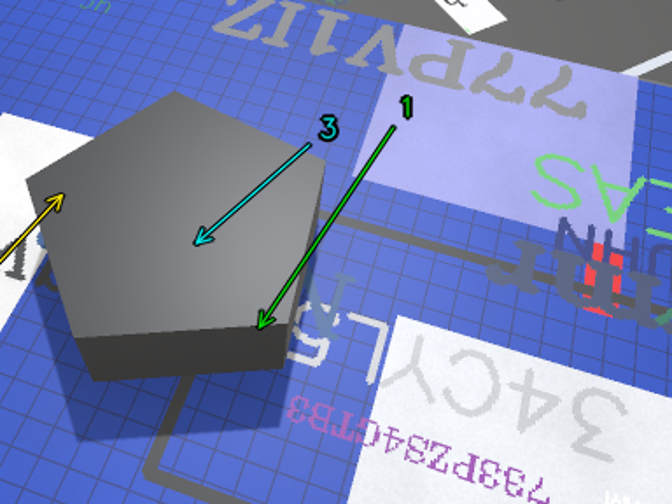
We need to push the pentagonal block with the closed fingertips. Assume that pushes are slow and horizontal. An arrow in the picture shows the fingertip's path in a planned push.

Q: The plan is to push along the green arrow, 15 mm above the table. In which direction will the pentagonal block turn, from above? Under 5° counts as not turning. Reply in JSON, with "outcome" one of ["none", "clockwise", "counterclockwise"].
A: {"outcome": "clockwise"}
